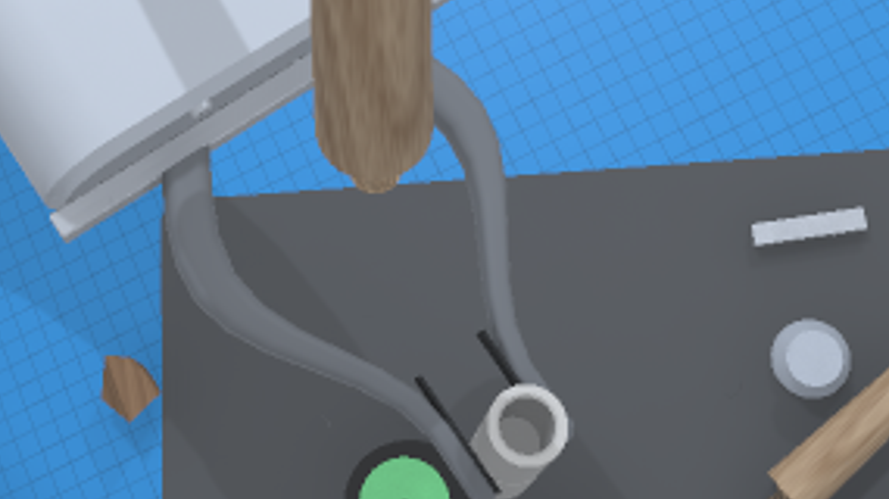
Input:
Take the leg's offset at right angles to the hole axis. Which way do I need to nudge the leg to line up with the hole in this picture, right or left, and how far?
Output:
Right, 32.6 mm
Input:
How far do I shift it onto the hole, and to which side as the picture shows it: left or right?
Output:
32.6 mm to the right
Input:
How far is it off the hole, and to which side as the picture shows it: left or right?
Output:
32.6 mm to the left
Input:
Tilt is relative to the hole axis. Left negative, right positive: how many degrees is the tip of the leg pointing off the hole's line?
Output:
2.6°
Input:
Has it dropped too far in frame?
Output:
No
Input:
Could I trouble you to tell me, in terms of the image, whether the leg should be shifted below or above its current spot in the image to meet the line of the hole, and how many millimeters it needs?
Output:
Below, 38.3 mm
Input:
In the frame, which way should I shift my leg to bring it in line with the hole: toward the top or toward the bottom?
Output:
bottom
